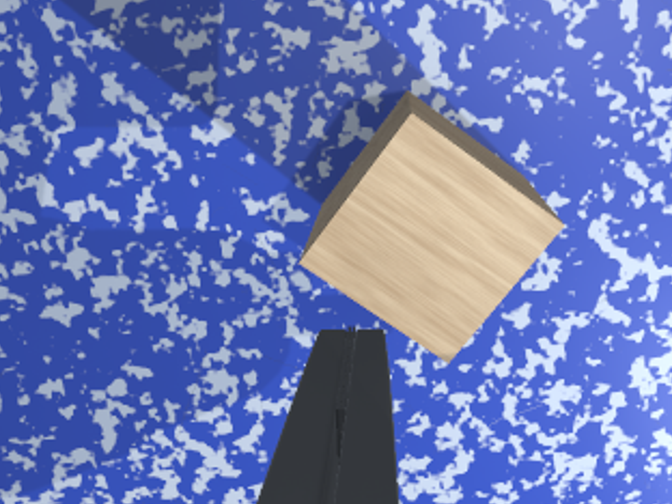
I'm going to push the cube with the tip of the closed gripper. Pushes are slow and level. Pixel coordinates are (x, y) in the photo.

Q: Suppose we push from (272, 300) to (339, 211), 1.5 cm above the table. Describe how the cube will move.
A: It slides, and turns clockwise by about 20° (seen from above).
